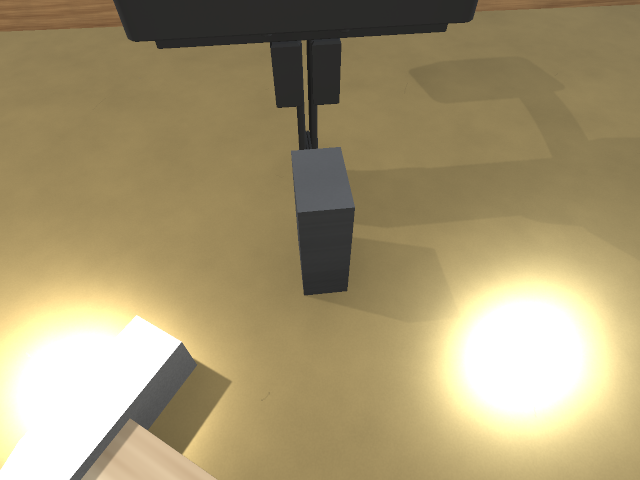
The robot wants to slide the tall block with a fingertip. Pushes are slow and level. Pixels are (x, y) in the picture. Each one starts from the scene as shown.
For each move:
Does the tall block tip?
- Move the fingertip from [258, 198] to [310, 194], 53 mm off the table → Yes
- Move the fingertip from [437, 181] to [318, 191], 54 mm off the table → Yes
